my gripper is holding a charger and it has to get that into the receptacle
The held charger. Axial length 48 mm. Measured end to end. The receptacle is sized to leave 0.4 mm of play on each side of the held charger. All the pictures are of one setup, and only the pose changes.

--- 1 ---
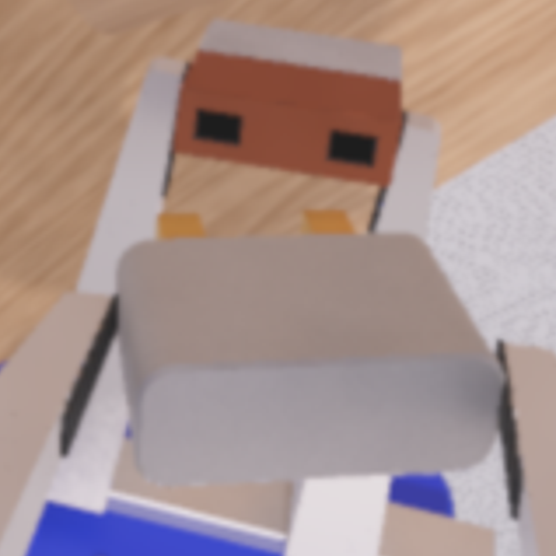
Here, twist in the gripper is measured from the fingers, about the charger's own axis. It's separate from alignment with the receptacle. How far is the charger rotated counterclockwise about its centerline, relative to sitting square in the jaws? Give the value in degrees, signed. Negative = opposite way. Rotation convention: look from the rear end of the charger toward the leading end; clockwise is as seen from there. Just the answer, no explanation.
0
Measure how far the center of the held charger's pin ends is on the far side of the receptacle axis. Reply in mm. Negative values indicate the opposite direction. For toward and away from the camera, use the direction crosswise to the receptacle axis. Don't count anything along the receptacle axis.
+6
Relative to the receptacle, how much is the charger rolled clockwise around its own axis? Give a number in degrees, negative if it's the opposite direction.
-3
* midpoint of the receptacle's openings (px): (284, 137)
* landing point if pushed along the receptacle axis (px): (263, 167)

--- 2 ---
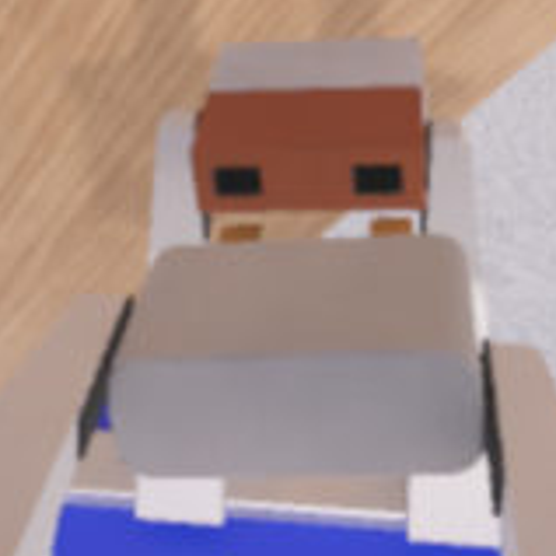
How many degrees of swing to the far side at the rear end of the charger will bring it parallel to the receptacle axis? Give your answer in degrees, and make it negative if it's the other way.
+8
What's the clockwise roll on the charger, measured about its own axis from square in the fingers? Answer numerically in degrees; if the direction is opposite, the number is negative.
-10
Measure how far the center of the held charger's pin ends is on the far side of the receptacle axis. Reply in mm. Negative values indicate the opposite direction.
+2
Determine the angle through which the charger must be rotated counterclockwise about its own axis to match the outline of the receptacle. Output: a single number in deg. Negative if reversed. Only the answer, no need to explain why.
-2
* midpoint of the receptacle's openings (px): (306, 180)
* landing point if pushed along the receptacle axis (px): (322, 192)
